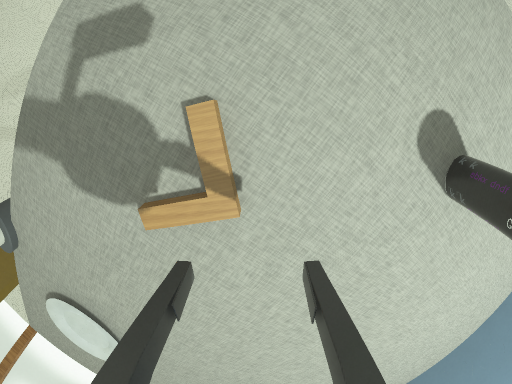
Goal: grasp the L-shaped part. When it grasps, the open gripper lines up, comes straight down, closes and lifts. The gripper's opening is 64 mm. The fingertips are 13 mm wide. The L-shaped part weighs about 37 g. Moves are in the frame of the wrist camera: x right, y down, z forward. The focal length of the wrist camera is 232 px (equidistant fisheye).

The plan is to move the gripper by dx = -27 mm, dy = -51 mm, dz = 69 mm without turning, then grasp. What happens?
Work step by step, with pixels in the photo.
Open fingertips: (183, 186) and (255, 184)
Their height above the table: 8 mm
Way in: clear.
The fingers overlap it by 8 mm from their tips.
Width at the pads: 24 mm
Once gripped, the pads press on it about 10° from head-on.
Weight: about 37 g
Center of mass: (197, 184), 22 mm horizontally from the middle of where it's gripped
The pads can hold that.
Answer: It's held firmly, and lifts cleanly.

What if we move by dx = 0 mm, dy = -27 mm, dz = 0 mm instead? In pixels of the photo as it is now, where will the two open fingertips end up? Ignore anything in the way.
(191, 225) and (304, 224)

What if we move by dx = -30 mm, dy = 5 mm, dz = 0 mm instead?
(148, 273) and (251, 279)

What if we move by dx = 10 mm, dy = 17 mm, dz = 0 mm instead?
(211, 296) and (318, 294)

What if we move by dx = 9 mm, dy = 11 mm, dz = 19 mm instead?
(214, 276) and (310, 275)
